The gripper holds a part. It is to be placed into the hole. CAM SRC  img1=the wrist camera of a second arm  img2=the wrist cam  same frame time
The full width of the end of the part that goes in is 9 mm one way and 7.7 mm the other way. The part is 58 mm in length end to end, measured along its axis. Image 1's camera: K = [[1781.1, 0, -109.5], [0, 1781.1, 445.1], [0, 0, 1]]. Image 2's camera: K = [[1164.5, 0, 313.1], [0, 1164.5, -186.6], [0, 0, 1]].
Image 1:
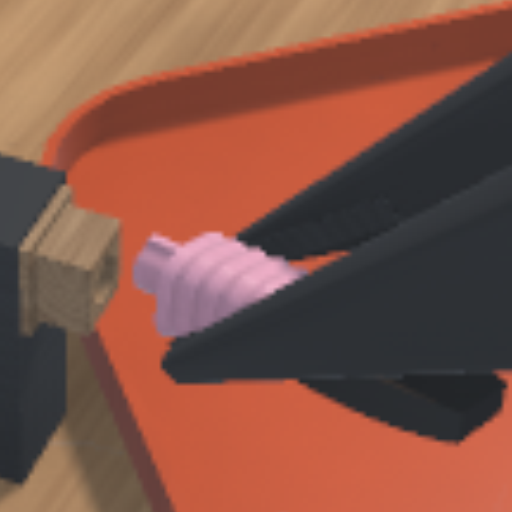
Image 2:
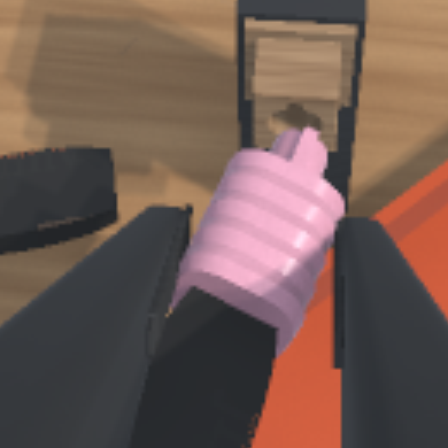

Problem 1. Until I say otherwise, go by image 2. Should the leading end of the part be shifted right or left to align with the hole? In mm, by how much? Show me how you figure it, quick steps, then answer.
Tip at (302, 148), hole at (295, 124)
Gap along the axis ≈ 6.4 mm
Pushed straight in, it lands at (304, 108)
Its miss has a component of 8.7 px right
Scale that way ≈ 7.02 px/mm
Offset = 8.7 / 7.02 = 1.2 mm
=> 1.2 mm left
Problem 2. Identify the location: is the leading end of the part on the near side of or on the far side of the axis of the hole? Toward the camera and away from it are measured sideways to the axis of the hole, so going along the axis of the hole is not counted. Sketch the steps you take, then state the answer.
Image 2: tip at (302, 148), hole at (295, 124)
Image 1: tip at (147, 265), hole at (105, 279)
Let g be the gap along the axis, d the offset away from image 2's camera, and s the offset to the right in image 2
s ≈ 1.2 mm
In image 2 it looks 3.2 mm out along the axis: 0.85 g + 0.52 d = 3.2
In image 1 it looks -3.9 mm across the axis (down is positive): 0.69 d - 0.72 s = -3.9
Solving: g = 6.5 mm, d = -4.4 mm
=> Near side
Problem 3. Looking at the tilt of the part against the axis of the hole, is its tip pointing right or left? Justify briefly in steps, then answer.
Tip at (302, 148)
30 mm back along its center line: (218, 344)
If it were straight, that would be at (288, 375)
The difference has a component of 71.7 px left
At about 8.48 px/mm, that's 71.7 / 8.48 = 8.5 mm
Its rear end leans asin(8.5 / 30) = 16° that way, so its tip points right
=> Right
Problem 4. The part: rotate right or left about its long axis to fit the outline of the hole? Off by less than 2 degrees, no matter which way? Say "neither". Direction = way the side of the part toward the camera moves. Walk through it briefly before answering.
Across its tip, its midline runs from (277, 136) to (327, 161)
Matched to the hole, that would run from (276, 140) to (328, 157)
So it's rolled about 15° right
=> Left
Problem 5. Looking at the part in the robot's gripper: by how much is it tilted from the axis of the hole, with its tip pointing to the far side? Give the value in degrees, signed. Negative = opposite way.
8
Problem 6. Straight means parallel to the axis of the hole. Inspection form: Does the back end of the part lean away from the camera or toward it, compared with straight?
The back end leans 8° toward the camera.
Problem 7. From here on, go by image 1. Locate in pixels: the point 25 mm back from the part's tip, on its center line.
(280, 323)
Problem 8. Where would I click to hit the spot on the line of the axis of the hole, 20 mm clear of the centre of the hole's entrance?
(225, 315)
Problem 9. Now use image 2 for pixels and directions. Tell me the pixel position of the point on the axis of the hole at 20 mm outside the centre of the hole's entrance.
(286, 258)
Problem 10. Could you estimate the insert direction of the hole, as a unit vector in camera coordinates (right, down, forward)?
[0.05, -0.69, 0.72]
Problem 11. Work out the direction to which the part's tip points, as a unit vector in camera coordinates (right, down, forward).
[0.32, -0.54, 0.78]
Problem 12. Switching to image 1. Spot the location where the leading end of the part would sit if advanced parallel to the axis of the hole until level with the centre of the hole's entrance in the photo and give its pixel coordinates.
(109, 253)
